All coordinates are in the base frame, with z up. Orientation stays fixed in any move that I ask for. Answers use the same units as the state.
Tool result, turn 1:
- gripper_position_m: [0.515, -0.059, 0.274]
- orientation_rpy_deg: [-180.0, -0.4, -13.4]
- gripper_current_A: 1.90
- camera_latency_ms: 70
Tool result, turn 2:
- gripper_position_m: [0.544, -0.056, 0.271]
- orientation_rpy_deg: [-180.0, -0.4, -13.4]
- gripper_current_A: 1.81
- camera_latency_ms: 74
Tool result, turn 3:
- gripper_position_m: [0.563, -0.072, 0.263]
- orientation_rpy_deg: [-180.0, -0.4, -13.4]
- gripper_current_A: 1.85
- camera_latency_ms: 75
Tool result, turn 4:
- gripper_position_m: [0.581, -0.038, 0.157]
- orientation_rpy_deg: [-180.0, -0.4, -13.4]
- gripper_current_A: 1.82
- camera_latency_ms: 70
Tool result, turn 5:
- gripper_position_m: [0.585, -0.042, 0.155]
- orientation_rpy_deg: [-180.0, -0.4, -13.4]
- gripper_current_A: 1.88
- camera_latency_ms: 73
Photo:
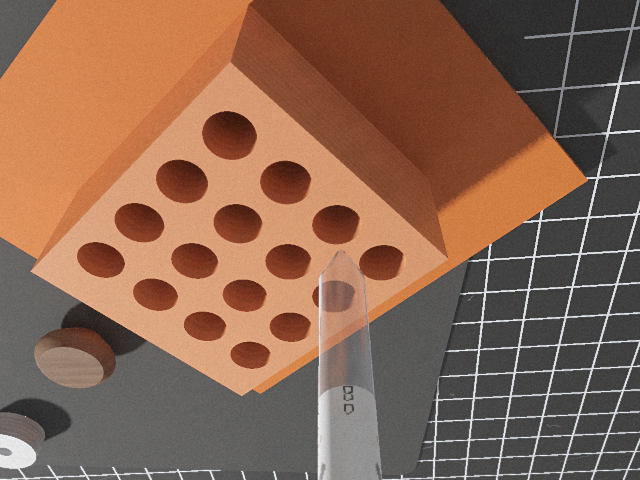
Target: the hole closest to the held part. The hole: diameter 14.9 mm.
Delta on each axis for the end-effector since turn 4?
[0.004, -0.004, -0.002]

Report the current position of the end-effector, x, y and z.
[0.585, -0.042, 0.155]
